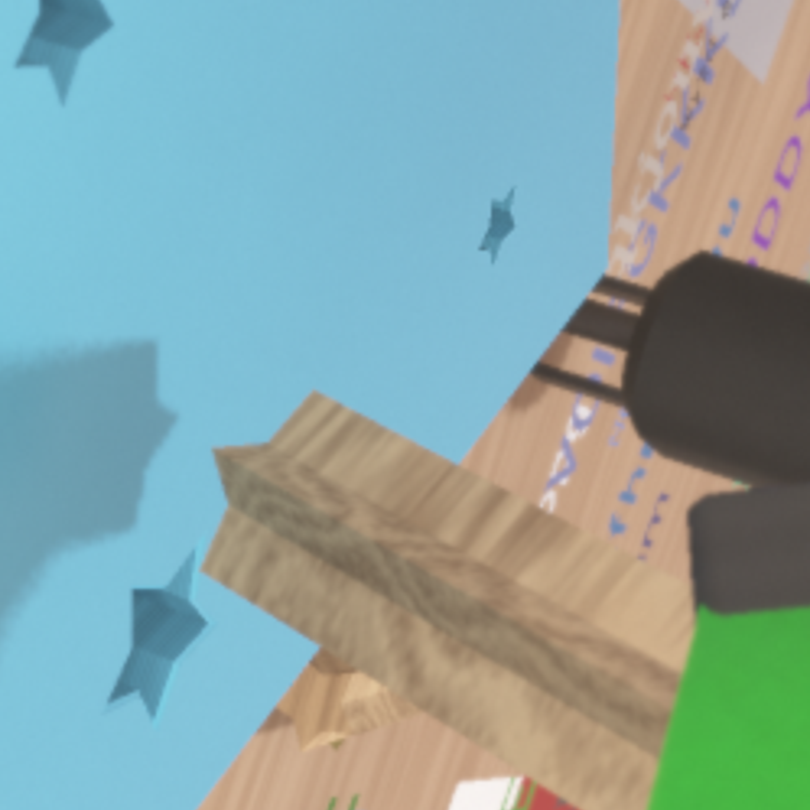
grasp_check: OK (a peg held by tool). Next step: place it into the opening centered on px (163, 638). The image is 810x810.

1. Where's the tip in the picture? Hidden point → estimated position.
(275, 494)
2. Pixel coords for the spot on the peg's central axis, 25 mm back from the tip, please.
(613, 688)
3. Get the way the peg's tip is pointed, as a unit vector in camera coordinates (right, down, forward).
[-0.62, -0.45, 0.64]
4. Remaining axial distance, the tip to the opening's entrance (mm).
8.4 mm
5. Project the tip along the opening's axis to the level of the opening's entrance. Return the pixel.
(143, 446)
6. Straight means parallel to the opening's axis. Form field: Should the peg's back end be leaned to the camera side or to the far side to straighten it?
The back end should be leaned 19° to the far side.
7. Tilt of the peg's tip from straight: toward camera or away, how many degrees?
Away, 19°
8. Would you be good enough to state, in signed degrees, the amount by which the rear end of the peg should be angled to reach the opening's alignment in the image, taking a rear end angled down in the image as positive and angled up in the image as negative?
-8°
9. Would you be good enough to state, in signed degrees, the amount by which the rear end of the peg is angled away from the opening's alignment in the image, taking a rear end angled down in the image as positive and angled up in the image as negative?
+8°
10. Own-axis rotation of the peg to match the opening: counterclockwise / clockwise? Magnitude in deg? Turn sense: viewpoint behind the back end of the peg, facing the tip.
clockwise, 13°
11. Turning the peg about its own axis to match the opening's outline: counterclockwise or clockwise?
clockwise
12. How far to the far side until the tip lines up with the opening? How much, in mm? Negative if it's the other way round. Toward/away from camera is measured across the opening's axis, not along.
11.0
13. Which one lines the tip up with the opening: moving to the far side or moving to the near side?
far side
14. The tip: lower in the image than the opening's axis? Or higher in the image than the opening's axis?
higher
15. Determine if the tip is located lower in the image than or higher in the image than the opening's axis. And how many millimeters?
higher, 9.8 mm
